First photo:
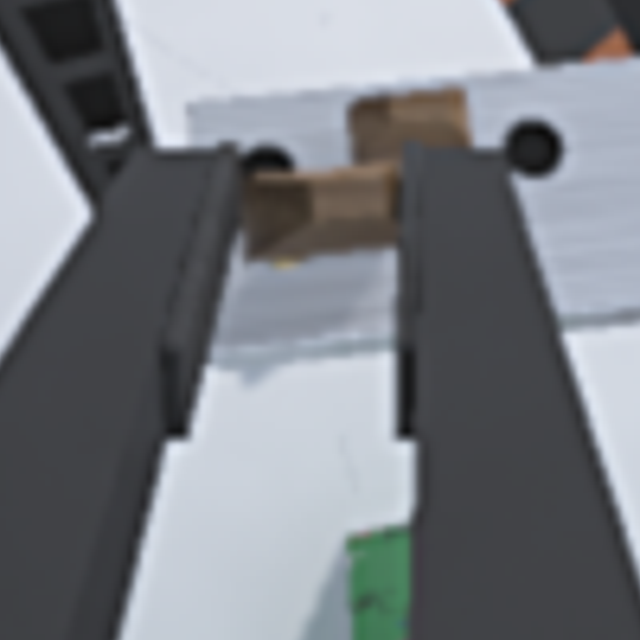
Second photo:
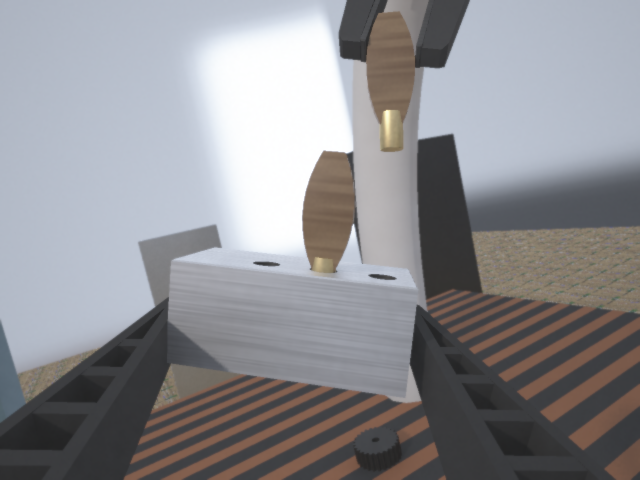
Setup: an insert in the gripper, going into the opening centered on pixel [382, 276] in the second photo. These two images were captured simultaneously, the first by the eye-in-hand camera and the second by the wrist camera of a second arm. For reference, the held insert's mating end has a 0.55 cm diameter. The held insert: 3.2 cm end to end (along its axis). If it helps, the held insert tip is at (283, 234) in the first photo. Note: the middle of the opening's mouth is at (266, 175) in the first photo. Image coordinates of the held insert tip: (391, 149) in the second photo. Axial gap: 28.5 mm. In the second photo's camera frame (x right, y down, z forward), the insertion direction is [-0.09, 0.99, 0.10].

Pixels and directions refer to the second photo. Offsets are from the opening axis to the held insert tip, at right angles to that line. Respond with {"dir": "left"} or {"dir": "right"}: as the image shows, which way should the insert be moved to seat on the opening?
{"dir": "right"}

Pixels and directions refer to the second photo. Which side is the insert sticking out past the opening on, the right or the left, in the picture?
left

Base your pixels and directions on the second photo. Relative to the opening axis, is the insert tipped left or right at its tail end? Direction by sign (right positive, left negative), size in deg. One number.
-7.4

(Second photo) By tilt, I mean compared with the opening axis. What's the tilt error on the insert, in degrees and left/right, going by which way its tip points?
7.4° right

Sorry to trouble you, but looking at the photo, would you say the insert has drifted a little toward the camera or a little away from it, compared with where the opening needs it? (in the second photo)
away

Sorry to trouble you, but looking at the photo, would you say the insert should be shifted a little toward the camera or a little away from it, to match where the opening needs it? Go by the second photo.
toward

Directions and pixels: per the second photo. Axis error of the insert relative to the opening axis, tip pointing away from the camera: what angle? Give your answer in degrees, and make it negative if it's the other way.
-4.4
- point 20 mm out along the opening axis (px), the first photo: (264, 135)
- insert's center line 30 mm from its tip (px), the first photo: (345, 199)
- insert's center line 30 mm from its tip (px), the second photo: (388, 21)
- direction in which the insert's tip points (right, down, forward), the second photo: [0.02, 1.00, 0.01]
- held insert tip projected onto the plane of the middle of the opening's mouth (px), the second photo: (378, 269)
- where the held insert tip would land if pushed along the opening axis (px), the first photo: (283, 277)

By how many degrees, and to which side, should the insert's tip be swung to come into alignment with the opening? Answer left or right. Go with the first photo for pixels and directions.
7.7 degrees, right

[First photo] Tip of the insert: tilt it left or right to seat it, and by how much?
Right by 7.7°

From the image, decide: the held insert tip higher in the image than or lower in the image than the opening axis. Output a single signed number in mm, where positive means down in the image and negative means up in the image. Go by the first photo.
9.7

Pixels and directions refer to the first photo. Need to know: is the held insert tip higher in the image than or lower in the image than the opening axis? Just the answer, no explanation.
lower
